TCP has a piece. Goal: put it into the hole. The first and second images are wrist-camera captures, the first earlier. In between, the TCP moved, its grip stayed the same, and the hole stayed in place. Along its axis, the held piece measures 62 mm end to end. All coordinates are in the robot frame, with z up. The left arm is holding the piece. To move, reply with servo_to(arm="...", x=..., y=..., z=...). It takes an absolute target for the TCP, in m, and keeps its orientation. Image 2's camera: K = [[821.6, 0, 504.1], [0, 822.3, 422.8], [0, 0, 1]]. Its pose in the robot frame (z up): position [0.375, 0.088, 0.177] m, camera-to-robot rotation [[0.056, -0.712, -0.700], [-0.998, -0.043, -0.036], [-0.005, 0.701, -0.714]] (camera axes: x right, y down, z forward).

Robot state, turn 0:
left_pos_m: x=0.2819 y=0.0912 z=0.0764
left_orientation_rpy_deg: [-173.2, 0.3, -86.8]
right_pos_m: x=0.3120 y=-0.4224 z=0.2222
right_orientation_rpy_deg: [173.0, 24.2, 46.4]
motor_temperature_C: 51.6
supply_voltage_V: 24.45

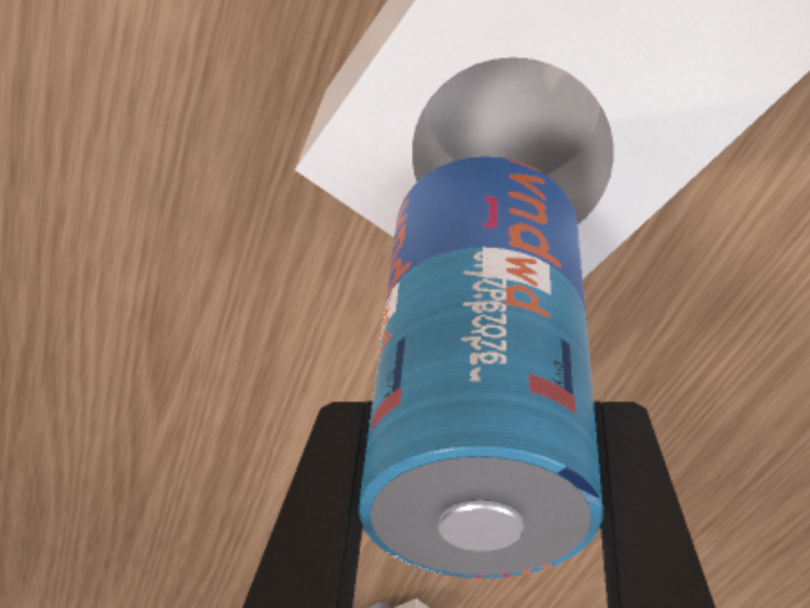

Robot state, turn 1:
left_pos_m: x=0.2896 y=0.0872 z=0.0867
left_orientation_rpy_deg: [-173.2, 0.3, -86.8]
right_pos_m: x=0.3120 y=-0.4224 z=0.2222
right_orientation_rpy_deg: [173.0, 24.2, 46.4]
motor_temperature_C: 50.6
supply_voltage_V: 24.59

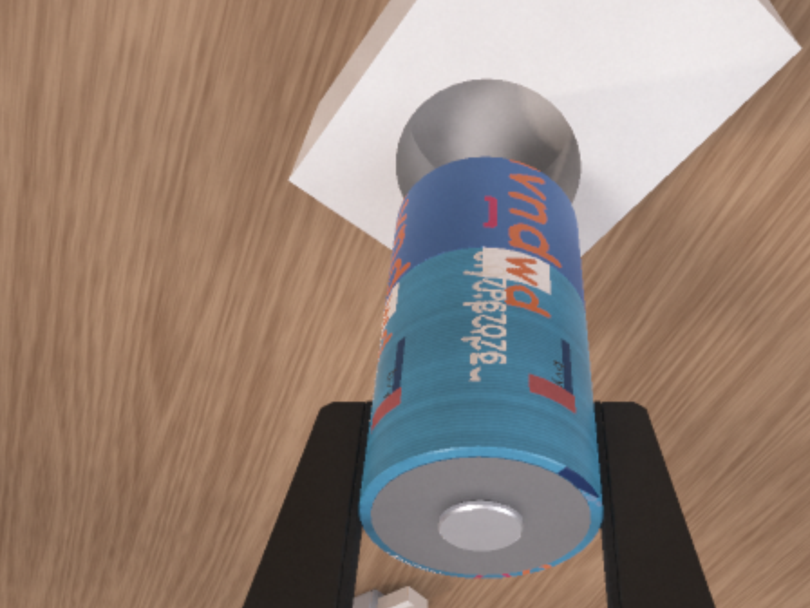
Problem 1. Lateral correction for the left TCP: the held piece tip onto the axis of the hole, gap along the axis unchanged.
servo_to(arm="left", x=0.2956, y=0.0874, z=0.0867)
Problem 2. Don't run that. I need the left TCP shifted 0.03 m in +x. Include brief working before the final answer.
Now at x=0.2896 y=0.0872 z=0.0867
Move by x=0.0300 y=0.0000 z=0.0000
x: 0.2896 + 0.0300 = 0.3196
y: 0.0872 + 0.0000 = 0.0872
z: 0.0867 + 0.0000 = 0.0867
Answer: servo_to(arm="left", x=0.3196, y=0.0872, z=0.0867)
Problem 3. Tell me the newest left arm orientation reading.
[-173.2, 0.3, -86.8]
